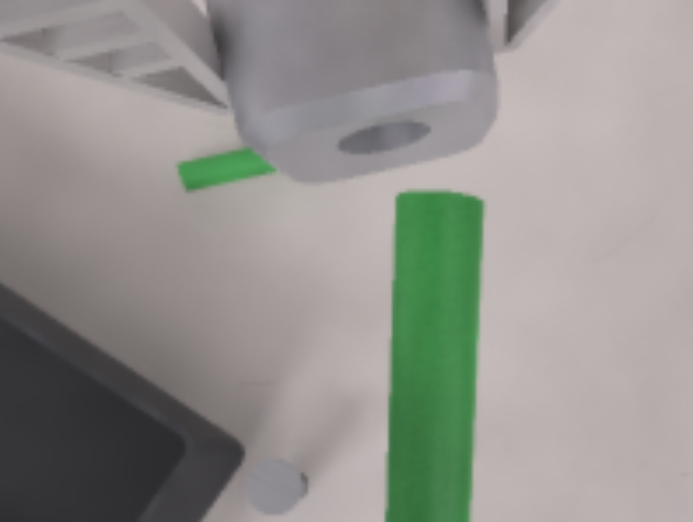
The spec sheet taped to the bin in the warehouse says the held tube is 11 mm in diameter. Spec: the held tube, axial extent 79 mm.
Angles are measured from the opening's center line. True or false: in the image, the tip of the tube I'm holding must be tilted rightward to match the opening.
False
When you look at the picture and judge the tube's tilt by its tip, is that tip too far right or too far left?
The tip is too far right.
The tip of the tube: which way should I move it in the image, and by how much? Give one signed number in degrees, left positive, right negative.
15°
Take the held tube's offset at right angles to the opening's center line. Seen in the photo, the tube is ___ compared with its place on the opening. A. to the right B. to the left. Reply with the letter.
A
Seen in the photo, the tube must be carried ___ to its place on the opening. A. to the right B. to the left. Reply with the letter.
B
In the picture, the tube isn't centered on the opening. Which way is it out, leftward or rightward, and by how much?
Rightward, 5 mm
